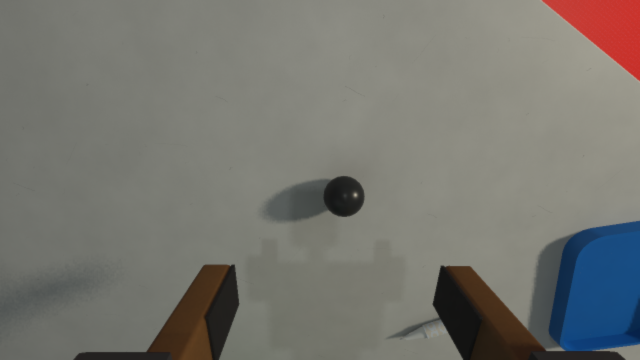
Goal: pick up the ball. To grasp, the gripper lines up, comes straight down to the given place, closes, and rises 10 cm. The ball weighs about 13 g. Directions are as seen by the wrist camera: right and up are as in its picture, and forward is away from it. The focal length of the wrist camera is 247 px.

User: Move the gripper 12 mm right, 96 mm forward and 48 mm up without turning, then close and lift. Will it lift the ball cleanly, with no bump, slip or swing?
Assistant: No

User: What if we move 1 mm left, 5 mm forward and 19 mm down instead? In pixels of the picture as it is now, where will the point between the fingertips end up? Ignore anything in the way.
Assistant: (334, 323)
